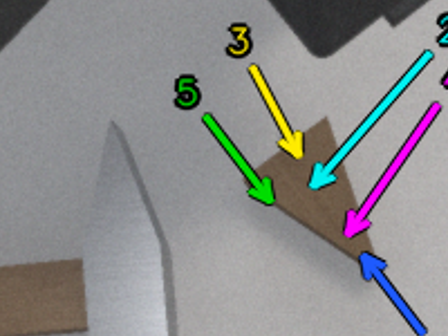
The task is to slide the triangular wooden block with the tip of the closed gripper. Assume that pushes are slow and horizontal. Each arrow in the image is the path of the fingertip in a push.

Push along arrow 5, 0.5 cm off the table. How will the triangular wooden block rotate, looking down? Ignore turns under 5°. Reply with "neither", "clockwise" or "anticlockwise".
anticlockwise
